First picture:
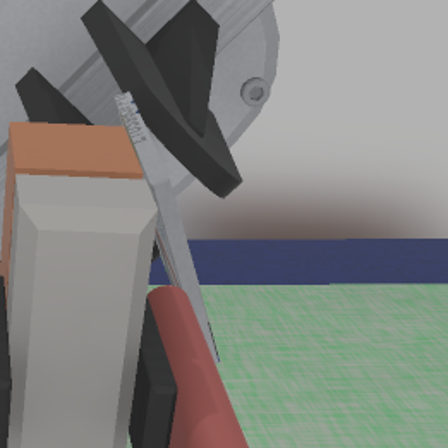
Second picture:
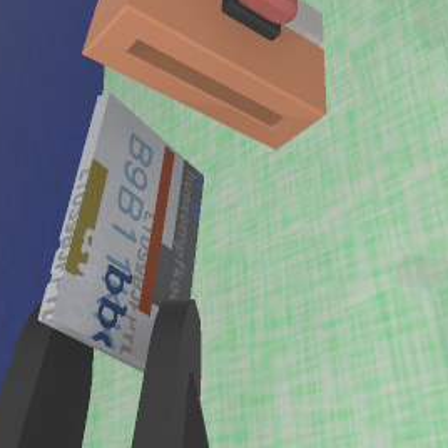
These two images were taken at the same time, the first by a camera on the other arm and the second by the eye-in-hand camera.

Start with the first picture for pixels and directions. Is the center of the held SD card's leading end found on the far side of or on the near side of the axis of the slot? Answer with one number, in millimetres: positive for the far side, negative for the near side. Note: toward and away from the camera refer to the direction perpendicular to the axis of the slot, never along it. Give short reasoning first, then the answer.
The first picture: leading end at (187, 277), slot at (53, 270)
The second picture: leading end at (155, 138), slot at (210, 87)
Let g be the gap along the axis, d the offset away from the first picture's camera, and s the offset to the right in the first picture
s ≈ 13.8 mm
In the first picture it looks -3.3 mm out along the axis: 0.44 g - 0.89 d + 0.12 s = -3.3
In the second picture it looks 8.6 mm out along the axis: 0.76 g + 0.51 d + 0.4 s = 8.6
Solving: g = 0.2 mm, d = 5.7 mm
Answer: +5.7

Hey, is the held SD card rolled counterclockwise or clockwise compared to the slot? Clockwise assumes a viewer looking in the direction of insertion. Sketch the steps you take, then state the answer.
Across its leading end, its midline runs from (178, 280) to (196, 275)
Matched to the slot, that would run from (177, 277) to (196, 278)
So it's rolled about 22° clockwise
Answer: clockwise

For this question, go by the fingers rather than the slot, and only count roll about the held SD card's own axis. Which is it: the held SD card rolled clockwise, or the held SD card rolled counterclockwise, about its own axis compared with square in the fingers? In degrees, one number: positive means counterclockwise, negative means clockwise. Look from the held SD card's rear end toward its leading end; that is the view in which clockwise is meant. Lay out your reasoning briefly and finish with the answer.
Across its leading end, its midline runs from (178, 280) to (196, 275)
Square in the fingers, that would run from (180, 284) to (194, 271)
So it's rolled about 28° counterclockwise
Answer: +28
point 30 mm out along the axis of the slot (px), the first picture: (37, 172)
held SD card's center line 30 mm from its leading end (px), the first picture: (146, 179)
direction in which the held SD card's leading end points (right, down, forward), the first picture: [0.03, 0.46, -0.89]
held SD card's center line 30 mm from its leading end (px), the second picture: (118, 338)
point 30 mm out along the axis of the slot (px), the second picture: (185, 295)
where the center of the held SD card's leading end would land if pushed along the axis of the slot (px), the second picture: (155, 137)
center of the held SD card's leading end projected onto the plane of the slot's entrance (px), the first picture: (187, 278)

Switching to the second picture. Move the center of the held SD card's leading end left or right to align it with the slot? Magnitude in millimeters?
right, 6.8 mm

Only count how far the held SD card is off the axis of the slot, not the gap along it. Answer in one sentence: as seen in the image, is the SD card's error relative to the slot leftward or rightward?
Its error is leftward.

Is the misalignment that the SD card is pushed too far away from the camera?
Yes

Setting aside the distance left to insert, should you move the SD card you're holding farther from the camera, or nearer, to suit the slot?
Nearer
